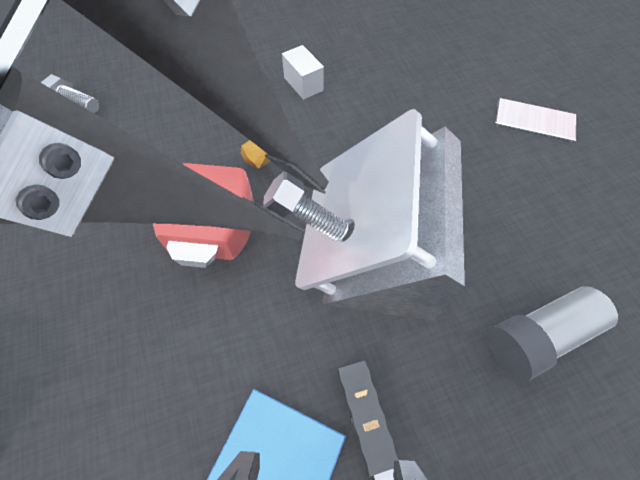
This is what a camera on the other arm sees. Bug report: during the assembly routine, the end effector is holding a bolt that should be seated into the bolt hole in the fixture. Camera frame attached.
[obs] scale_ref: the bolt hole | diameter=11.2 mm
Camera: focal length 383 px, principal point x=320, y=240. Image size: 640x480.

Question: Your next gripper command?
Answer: Swing the bolt's rear end 3 deg toward the bottom of the picture and 7 deg to the near side, pivoting on its tip. Shift the bolt 1.8 mm toward the top of the picture. Then push it straight in.

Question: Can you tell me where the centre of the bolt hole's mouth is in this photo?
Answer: x=345, y=230

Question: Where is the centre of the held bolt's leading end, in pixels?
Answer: x=341, y=232

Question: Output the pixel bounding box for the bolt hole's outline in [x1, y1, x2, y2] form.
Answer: [336, 218, 354, 241]

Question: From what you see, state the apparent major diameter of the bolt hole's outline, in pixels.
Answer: 26 px

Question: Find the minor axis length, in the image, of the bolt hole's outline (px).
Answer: 14 px

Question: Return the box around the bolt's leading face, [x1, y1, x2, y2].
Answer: [334, 222, 348, 242]

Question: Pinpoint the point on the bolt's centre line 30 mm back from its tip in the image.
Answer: x=284, y=195

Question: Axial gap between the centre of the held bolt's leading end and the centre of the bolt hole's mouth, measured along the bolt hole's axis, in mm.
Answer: 1.4 mm

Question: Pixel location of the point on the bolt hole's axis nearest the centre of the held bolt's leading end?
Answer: x=343, y=228

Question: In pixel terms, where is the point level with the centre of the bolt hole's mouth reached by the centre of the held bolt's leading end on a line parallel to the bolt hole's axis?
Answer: x=343, y=233
